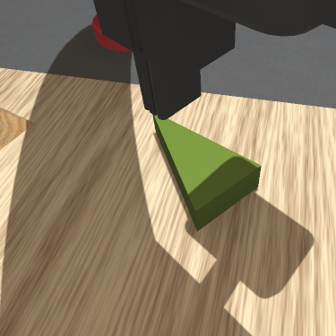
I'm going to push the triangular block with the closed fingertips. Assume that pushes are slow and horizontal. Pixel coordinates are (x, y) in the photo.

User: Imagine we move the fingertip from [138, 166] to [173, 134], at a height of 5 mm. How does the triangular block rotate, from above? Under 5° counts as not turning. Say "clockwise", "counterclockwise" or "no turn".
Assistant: clockwise
